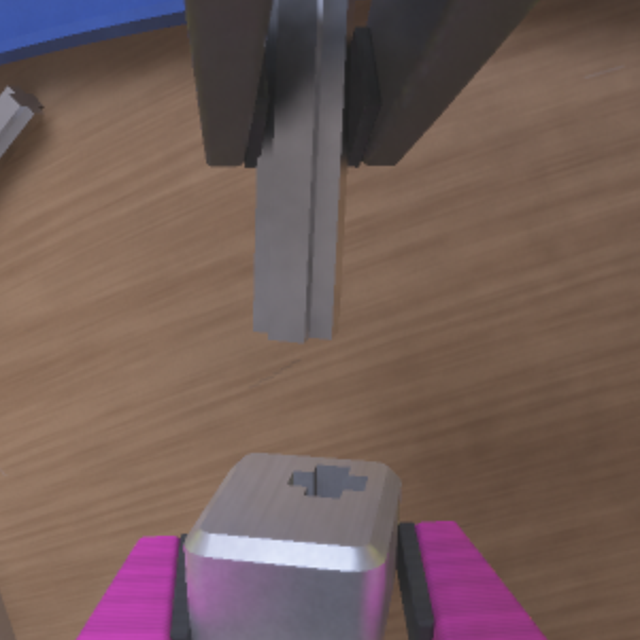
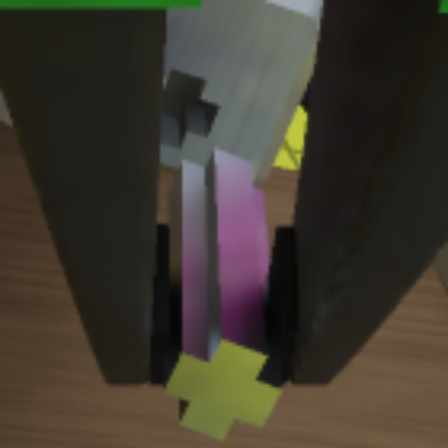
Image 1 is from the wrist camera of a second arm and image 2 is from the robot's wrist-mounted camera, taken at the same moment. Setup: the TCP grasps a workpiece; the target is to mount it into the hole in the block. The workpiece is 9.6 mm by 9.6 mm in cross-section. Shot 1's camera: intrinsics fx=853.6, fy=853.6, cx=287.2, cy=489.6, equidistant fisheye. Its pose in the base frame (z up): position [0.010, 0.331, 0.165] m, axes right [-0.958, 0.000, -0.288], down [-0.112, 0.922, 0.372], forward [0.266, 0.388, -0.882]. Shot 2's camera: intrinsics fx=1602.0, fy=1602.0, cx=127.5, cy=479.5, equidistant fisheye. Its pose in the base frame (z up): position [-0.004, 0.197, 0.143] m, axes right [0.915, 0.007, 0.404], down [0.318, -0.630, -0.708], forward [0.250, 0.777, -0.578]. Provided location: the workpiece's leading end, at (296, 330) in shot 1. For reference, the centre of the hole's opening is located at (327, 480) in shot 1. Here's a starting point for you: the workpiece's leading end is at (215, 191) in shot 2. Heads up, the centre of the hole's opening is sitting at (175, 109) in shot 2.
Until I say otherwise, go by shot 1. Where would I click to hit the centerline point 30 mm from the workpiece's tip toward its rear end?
(305, 79)
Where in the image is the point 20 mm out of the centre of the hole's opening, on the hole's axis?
(330, 328)
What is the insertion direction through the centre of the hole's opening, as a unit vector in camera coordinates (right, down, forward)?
[0.00, 0.91, 0.42]
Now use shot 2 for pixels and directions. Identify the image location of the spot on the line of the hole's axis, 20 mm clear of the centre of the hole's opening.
(180, 182)
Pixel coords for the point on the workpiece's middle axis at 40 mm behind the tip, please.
(222, 378)
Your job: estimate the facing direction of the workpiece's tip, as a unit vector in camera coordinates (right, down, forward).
[0.03, -0.57, 0.82]
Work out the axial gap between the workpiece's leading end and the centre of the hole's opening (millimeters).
19.4 mm
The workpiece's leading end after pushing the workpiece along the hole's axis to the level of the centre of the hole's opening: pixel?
(207, 120)
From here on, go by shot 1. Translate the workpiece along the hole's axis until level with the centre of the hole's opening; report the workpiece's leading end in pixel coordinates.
(296, 478)
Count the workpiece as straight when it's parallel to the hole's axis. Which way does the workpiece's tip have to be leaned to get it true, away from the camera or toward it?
Toward
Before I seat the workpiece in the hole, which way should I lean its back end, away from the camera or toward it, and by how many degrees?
Away from the camera, by 2 degrees.
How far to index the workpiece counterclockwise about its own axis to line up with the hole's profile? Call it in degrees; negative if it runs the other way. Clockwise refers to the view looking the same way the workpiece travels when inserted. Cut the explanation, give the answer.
3
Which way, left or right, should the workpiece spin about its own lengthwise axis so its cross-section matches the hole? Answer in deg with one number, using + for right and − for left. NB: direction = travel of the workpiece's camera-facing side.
3
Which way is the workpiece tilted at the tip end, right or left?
Left
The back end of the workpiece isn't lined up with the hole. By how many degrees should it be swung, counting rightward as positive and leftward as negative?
-2°
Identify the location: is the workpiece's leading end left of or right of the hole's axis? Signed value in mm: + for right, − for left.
-4.1
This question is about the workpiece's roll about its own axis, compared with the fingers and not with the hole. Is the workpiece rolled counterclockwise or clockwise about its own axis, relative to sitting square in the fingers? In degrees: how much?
Clockwise, 22°
